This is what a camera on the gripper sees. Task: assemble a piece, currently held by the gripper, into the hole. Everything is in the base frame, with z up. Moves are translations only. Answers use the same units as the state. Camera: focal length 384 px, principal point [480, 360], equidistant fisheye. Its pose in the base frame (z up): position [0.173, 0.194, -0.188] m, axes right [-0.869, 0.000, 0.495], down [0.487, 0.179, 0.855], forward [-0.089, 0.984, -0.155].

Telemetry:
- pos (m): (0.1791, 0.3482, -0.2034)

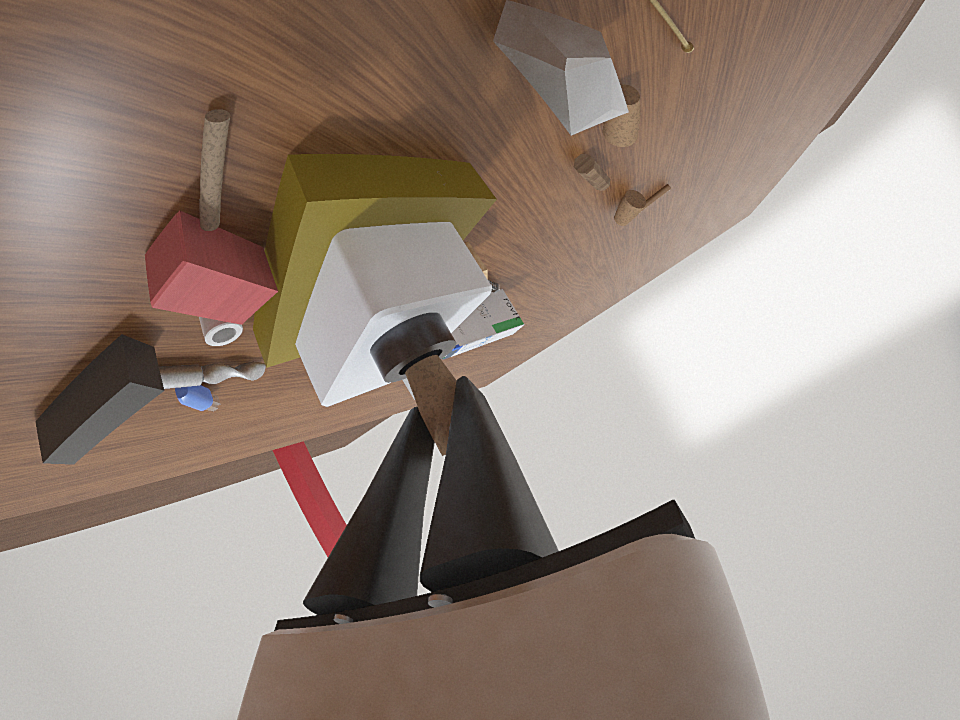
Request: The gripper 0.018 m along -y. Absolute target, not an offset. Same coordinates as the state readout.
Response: (0.1791, 0.3302, -0.2034)
